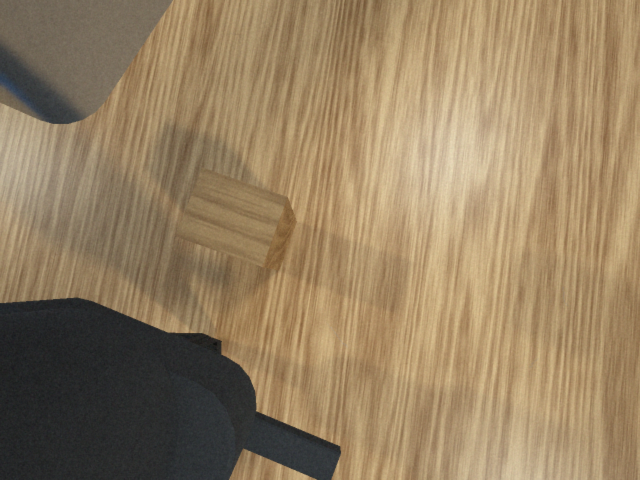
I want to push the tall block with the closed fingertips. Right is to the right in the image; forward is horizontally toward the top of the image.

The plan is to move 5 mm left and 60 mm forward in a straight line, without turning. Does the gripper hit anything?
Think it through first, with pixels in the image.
Path of the gripper's tip: [210, 342] to [203, 228]
Height above the table: 7 mm to 7 mm
After 46 mm, a finger hits the tall block at [175, 235].
Answer: Yes.
